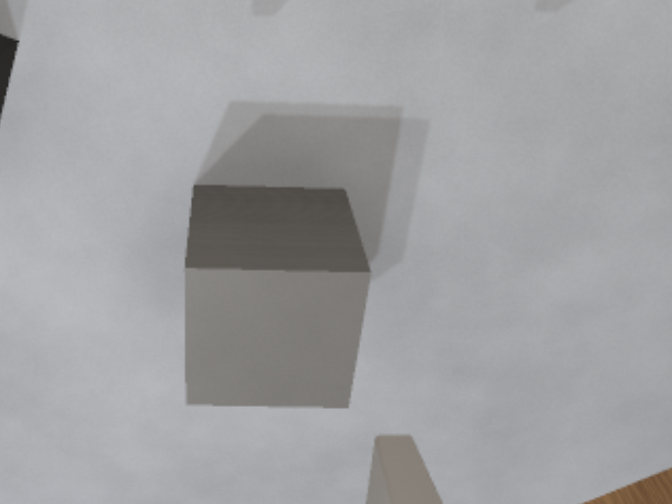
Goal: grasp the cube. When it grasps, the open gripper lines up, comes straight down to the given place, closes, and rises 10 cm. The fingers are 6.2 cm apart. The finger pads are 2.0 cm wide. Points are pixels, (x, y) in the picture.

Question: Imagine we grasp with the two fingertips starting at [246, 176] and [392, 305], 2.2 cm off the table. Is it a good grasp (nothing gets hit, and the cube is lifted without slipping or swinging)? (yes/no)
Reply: no
